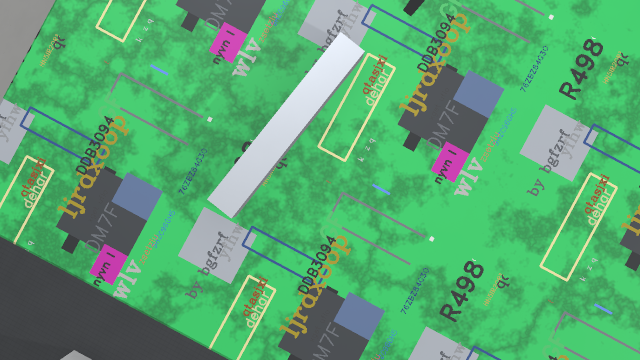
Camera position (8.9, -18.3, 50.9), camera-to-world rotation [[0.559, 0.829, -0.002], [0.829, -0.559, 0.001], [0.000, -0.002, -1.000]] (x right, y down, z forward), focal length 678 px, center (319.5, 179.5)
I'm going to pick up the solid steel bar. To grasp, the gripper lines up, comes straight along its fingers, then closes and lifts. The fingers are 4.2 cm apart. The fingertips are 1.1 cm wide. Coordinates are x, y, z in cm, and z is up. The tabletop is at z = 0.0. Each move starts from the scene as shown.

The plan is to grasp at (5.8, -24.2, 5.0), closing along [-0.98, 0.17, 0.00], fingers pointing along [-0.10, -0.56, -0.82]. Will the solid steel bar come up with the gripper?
No

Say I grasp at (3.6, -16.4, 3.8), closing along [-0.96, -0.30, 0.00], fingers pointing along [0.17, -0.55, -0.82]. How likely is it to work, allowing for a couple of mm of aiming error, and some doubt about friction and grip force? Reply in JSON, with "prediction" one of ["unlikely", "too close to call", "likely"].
{"prediction": "unlikely"}

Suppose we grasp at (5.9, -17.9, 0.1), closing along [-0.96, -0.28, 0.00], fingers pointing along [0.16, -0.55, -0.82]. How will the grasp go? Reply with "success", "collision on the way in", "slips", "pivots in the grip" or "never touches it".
collision on the way in

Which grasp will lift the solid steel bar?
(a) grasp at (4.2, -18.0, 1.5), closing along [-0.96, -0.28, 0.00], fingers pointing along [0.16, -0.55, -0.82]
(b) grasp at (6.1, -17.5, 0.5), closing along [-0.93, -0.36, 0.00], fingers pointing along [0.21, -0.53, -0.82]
(a)

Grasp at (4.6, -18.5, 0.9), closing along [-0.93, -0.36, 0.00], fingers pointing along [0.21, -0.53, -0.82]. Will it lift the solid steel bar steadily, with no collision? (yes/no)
yes

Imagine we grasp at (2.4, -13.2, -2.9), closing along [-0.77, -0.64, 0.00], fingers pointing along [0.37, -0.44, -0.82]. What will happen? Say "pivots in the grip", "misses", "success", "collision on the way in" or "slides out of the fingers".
collision on the way in
